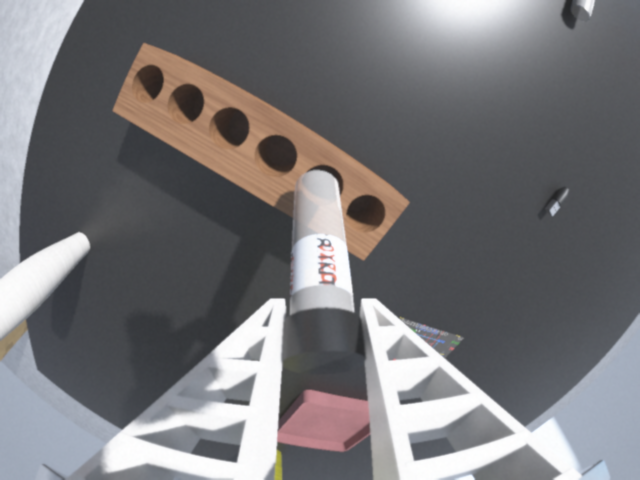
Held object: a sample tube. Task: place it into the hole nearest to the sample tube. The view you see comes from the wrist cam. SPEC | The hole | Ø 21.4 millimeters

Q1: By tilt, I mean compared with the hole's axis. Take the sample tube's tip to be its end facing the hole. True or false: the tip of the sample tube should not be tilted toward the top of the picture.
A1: True
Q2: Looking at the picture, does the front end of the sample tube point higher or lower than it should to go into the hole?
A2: higher
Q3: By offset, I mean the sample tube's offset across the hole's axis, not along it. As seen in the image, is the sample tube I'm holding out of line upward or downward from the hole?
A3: upward
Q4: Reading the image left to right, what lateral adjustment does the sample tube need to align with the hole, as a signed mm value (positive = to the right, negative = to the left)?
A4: +3 mm
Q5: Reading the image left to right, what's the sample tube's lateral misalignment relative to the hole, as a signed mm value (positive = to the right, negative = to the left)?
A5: -3 mm
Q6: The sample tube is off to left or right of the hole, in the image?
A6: Left
